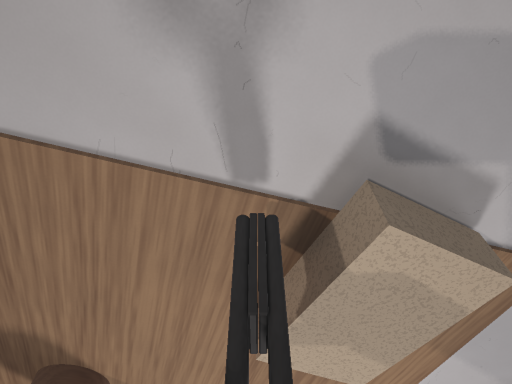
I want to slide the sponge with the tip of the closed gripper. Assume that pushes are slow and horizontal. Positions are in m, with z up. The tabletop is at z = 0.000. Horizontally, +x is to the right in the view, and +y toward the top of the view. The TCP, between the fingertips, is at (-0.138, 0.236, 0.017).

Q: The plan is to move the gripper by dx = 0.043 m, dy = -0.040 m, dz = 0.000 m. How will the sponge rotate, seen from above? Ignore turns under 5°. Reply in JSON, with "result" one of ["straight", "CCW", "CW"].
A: {"result": "straight"}

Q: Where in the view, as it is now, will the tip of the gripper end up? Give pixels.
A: (356, 300)

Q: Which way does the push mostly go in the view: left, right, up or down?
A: right

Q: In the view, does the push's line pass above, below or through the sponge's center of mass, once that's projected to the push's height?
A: Through it
